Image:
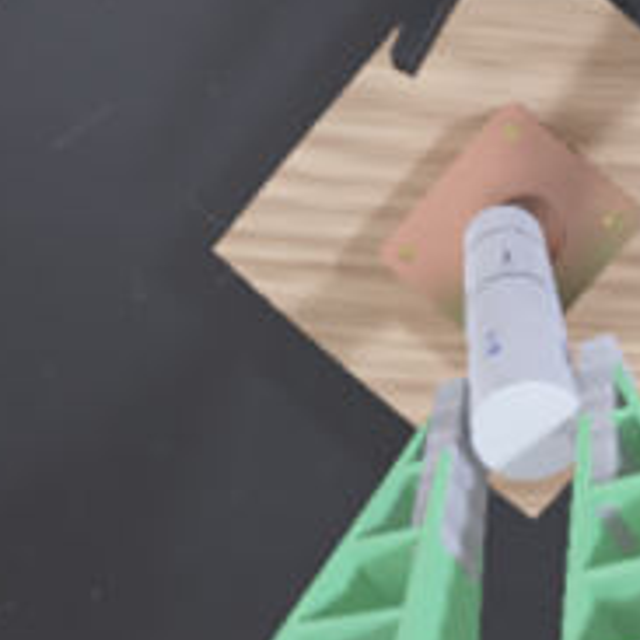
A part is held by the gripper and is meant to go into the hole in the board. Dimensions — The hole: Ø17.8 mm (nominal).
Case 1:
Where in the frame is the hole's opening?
(527, 233)
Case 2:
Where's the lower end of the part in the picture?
(503, 242)
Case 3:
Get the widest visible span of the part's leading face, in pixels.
78 px
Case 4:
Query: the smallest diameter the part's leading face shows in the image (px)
72 px
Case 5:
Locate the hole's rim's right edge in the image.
(566, 233)
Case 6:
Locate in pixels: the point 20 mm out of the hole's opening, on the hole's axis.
(523, 246)
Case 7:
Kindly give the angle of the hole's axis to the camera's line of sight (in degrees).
8°
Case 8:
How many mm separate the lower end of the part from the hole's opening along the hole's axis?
Hard to tell from nearly end-on: probably 6 to 30 mm. A look from the side would settle it.
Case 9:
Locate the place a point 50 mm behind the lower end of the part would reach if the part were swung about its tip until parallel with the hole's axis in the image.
(486, 288)
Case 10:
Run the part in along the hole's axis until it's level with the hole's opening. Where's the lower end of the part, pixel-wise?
(507, 233)
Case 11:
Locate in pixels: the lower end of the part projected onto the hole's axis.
(524, 242)
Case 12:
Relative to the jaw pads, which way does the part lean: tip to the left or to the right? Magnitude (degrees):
left, 12°
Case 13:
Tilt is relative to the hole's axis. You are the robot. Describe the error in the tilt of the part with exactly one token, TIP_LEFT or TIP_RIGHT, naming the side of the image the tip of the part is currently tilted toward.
TIP_LEFT
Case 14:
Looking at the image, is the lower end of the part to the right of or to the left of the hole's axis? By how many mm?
left, 4.4 mm
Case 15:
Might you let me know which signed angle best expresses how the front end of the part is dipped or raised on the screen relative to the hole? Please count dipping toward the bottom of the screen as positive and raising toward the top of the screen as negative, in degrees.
-12°
